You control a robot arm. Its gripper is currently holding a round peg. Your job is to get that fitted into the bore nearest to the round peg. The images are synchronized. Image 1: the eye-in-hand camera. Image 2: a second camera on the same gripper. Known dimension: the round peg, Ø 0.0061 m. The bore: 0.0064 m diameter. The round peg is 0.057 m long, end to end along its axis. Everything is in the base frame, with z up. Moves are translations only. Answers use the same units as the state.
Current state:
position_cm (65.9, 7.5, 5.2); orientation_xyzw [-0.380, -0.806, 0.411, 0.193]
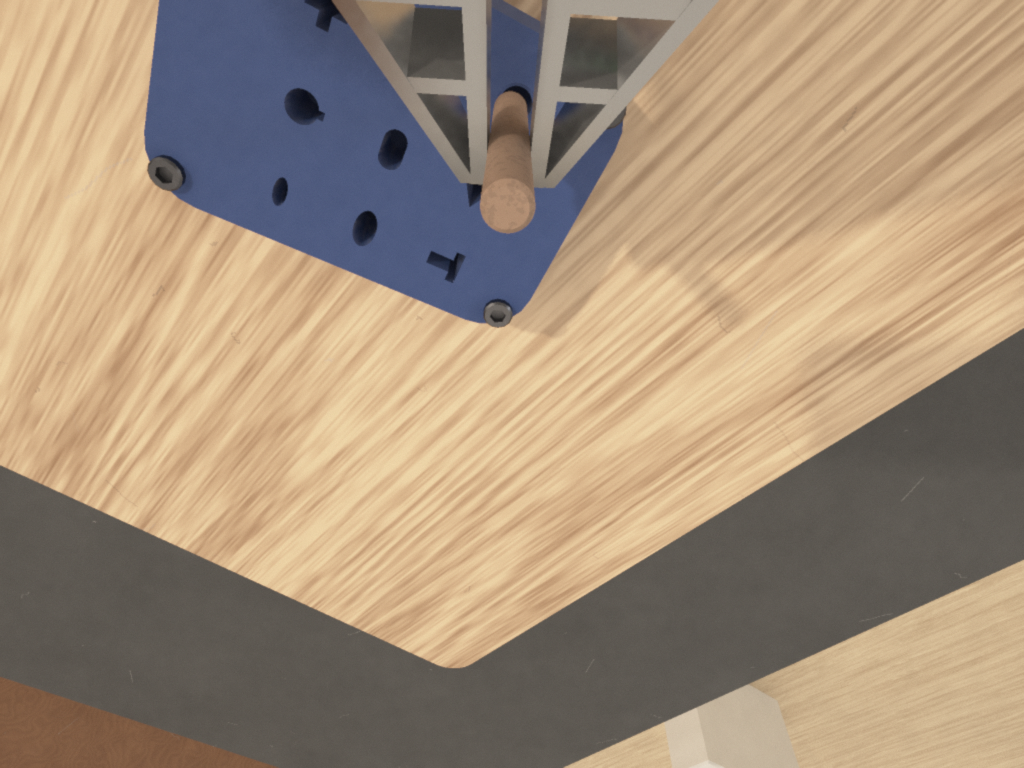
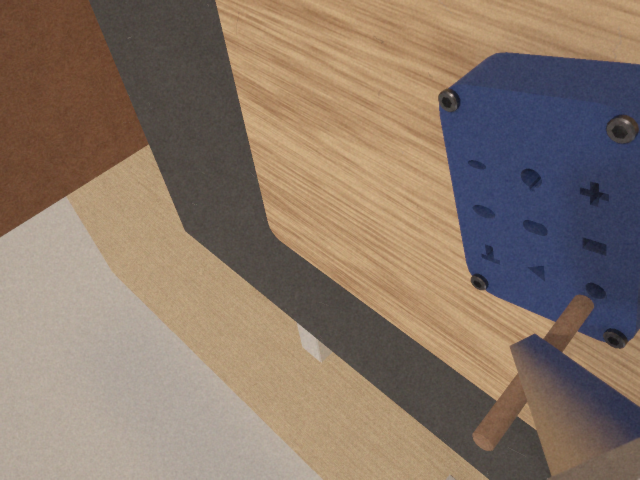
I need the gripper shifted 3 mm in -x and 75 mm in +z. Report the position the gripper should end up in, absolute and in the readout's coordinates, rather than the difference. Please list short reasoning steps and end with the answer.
Now at (65.9, 7.5, 5.2)
Move by (-0.3, 0.0, 7.5)
x: 65.9 - 0.3 = 65.6
y: 7.5 + 0.0 = 7.5
z: 5.2 + 7.5 = 12.7
Answer: (65.6, 7.5, 12.7)
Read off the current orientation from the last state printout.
[-0.380, -0.806, 0.411, 0.193]
